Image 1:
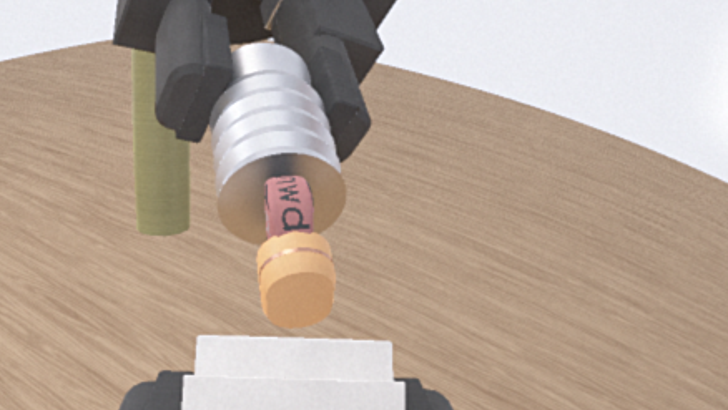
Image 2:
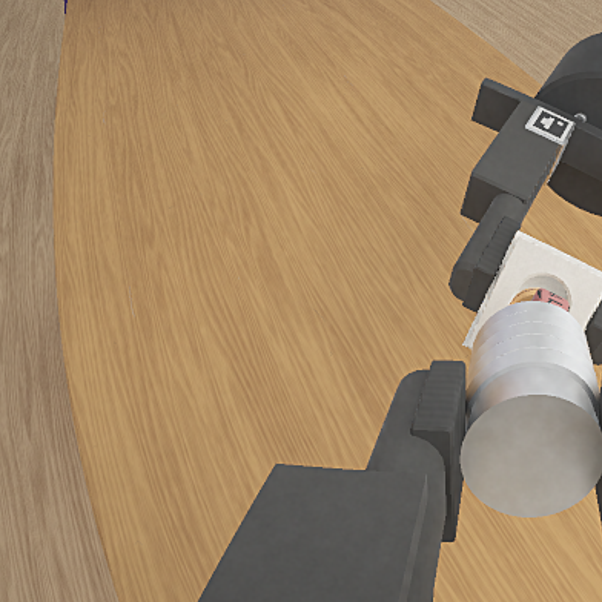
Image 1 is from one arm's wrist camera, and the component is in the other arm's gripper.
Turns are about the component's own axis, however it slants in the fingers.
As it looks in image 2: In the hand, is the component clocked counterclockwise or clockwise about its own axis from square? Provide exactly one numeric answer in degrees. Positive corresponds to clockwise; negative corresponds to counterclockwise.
+25
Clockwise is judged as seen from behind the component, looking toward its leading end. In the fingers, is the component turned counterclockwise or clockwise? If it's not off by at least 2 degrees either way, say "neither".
Clockwise
